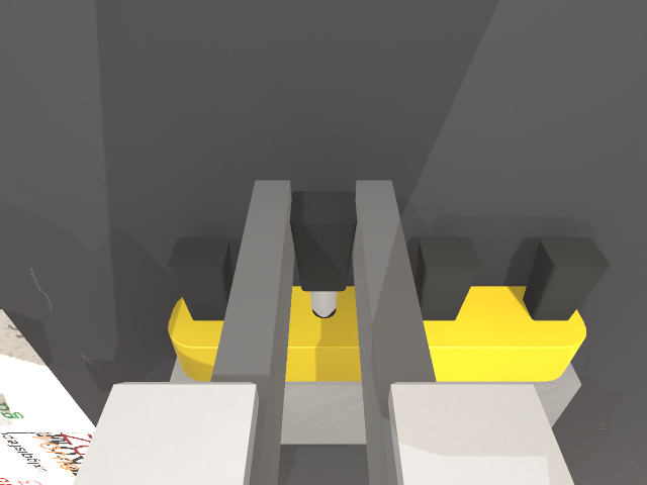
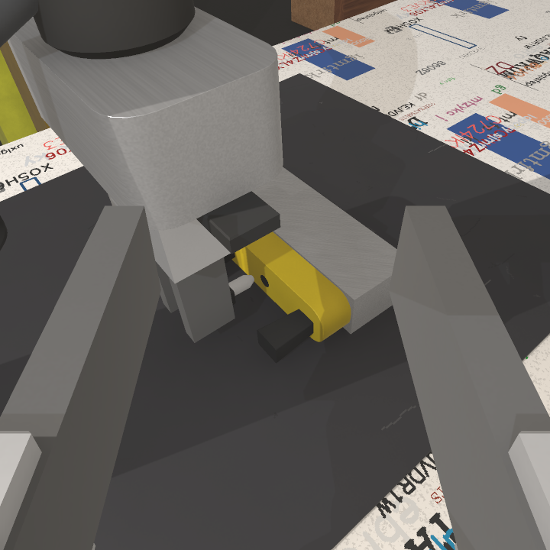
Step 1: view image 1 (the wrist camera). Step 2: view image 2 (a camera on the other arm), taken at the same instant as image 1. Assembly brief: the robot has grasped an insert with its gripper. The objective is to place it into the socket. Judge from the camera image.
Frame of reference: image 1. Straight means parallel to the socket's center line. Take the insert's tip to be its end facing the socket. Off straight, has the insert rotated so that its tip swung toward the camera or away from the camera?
Away from the camera
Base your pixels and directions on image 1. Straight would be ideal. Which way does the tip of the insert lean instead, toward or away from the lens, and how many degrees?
Away from the lens, 2°
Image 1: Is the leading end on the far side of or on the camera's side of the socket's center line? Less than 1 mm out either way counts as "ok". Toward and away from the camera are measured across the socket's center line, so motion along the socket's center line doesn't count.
camera's side
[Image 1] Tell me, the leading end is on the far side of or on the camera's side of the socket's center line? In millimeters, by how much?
8 mm to the camera's side
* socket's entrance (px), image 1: [324, 309]
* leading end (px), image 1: [323, 312]
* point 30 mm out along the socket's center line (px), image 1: [324, 236]
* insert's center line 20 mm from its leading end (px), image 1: [323, 264]
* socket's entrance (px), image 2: [264, 281]
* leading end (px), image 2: [252, 278]
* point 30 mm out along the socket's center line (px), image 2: [217, 308]
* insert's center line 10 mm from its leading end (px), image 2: [236, 286]
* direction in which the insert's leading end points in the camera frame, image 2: [0.80, -0.44, 0.41]
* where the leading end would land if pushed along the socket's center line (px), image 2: [263, 271]
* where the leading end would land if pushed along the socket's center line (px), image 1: [323, 328]
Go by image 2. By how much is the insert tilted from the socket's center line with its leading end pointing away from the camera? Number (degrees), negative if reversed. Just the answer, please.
2
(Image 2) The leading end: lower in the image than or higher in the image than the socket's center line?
higher
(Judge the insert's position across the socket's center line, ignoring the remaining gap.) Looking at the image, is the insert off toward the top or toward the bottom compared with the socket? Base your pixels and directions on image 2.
It's off toward the top of the image.
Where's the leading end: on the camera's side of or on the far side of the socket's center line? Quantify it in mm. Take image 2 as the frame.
6 mm to the camera's side
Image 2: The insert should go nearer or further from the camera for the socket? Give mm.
Further, 6 mm.
